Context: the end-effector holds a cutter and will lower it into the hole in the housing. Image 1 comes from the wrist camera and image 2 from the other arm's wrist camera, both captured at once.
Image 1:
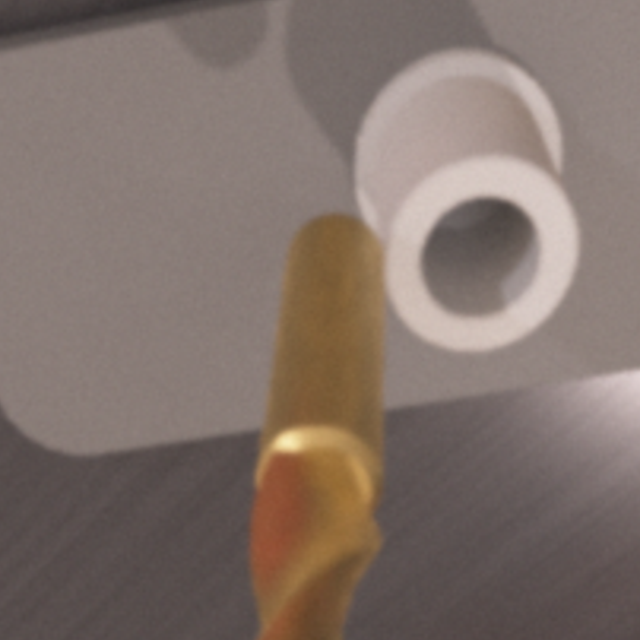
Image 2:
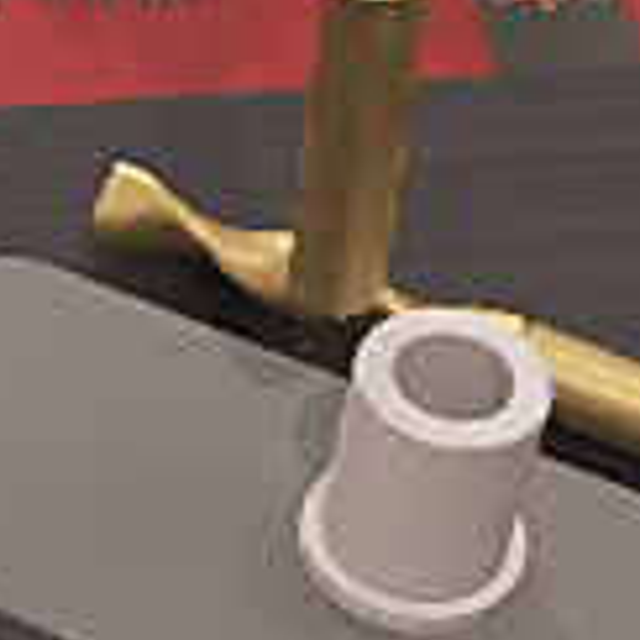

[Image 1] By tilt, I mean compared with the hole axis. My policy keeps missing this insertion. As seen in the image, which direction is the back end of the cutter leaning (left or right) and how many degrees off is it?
Left, 3 degrees
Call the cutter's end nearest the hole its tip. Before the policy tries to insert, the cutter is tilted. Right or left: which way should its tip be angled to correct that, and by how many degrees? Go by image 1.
Left, 3 degrees
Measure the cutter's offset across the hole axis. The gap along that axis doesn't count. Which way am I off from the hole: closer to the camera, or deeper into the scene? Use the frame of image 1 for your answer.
Closer to the camera.
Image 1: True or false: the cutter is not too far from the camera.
True
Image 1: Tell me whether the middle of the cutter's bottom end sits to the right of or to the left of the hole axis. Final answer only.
left
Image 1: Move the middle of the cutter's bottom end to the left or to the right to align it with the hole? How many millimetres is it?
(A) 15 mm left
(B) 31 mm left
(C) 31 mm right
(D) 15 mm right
D
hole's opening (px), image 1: (480, 260)
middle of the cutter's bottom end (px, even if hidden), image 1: (335, 259)
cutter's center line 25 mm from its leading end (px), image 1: (327, 378)
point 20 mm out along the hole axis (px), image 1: (504, 351)
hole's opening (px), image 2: (454, 374)
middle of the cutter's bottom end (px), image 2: (334, 290)
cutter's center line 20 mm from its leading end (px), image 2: (353, 145)
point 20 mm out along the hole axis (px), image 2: (489, 235)
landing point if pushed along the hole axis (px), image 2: (331, 303)
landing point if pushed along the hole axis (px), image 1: (335, 251)
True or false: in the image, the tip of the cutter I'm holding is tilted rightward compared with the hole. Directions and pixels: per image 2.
True
